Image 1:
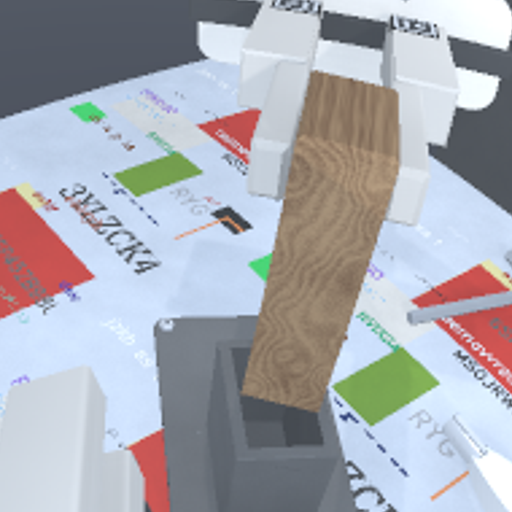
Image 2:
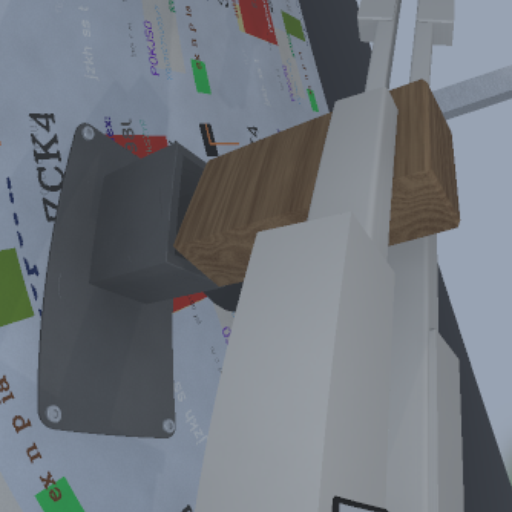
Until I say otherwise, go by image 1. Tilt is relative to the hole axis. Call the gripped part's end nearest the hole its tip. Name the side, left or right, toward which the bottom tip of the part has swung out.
left

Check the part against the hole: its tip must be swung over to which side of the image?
Right

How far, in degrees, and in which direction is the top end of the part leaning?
2° to the right

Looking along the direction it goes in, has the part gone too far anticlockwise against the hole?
No

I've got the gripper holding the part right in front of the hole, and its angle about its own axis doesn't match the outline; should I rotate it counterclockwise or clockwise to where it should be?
Rotate it 18° counterclockwise.

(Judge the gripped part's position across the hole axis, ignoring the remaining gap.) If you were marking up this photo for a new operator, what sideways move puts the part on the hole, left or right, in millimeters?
Left, 1.1 mm

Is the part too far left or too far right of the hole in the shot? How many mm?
Right, 1.1 mm

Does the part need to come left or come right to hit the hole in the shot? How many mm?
Left, 1.1 mm

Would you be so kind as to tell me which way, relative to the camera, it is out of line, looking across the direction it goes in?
Away from the camera

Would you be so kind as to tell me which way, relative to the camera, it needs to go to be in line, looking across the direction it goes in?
Toward the camera

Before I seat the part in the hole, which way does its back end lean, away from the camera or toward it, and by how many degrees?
Away from the camera, by 2 degrees.

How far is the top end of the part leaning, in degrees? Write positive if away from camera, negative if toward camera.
+2°

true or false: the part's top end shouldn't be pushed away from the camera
true
